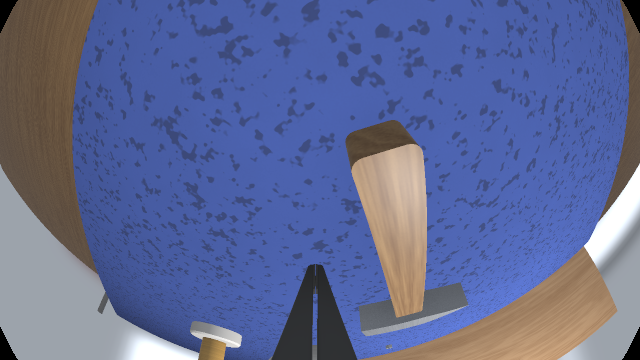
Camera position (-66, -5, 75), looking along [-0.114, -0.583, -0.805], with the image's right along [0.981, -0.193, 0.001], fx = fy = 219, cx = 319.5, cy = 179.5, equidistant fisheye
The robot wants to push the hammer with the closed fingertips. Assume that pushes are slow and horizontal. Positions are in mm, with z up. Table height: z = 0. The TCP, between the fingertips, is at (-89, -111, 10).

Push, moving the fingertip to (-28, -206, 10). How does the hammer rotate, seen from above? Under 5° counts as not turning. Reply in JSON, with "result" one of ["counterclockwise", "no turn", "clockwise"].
{"result": "clockwise"}

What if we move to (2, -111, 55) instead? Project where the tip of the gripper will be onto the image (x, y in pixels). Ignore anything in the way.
(496, 305)
